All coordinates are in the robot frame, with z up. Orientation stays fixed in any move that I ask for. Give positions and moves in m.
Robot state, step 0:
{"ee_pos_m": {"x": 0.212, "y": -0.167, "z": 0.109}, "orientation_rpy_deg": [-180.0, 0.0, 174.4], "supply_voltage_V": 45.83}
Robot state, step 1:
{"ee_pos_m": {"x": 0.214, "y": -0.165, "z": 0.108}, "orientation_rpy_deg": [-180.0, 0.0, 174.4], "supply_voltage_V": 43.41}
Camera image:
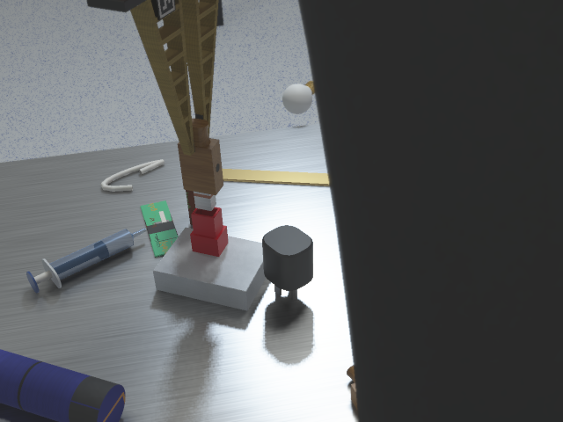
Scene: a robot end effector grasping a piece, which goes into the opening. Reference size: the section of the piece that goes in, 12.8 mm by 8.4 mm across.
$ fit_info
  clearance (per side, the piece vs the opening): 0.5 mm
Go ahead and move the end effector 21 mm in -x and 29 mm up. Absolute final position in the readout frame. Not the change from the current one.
{"x": 0.193, "y": -0.165, "z": 0.137}
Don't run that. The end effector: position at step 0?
{"x": 0.212, "y": -0.167, "z": 0.109}
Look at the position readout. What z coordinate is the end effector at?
0.108
